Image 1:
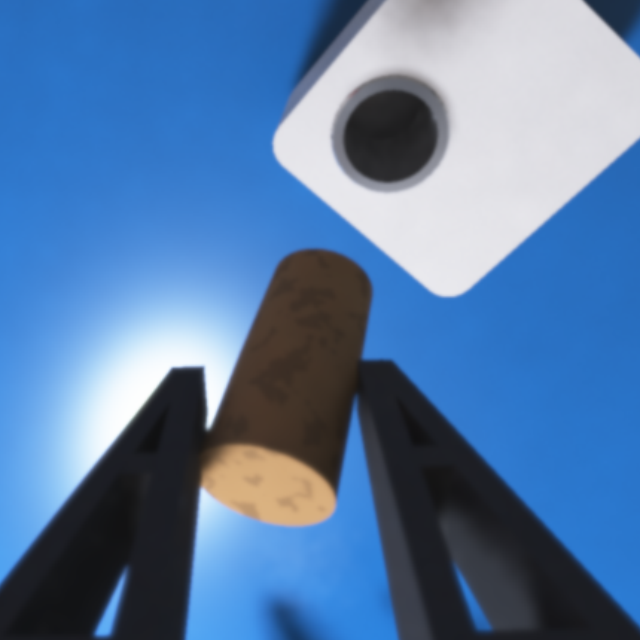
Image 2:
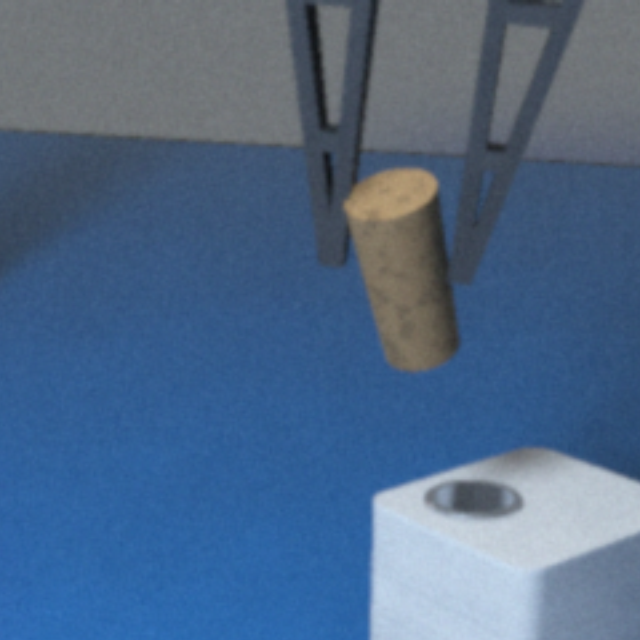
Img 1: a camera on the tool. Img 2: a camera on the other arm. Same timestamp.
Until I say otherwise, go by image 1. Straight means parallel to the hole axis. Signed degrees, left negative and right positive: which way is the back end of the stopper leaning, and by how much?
-11°
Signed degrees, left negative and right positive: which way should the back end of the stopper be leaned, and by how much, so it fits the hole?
+11°
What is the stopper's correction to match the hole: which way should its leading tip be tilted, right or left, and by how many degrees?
Left, 11 degrees
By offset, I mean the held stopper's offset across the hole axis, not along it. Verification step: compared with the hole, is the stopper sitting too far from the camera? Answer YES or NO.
YES
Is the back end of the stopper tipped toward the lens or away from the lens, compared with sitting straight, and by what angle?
Away from the lens, 19°
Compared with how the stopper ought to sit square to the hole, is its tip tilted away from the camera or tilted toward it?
Toward it
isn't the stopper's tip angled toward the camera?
yes
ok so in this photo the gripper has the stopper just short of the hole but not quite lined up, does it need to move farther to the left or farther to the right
farther to the right
